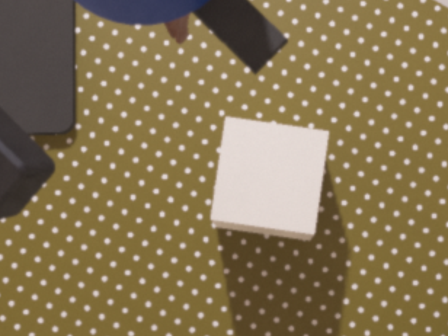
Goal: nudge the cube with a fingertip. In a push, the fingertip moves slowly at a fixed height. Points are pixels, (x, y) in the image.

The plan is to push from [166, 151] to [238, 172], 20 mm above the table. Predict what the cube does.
It slides along with almost no turn.
